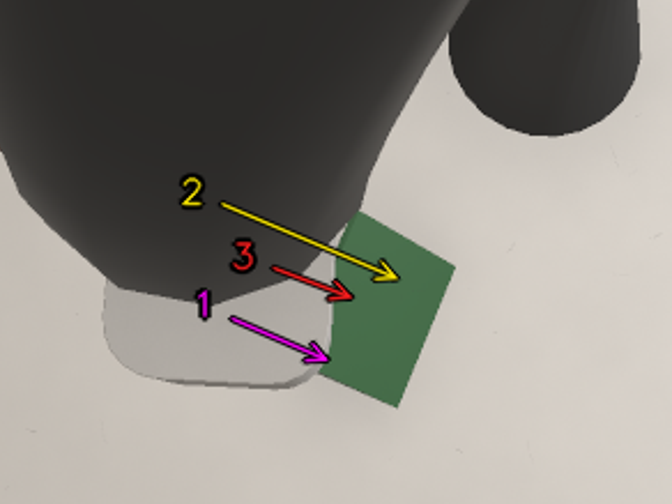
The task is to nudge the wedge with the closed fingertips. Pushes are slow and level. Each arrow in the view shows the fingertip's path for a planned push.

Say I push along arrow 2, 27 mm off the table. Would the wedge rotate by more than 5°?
Yes
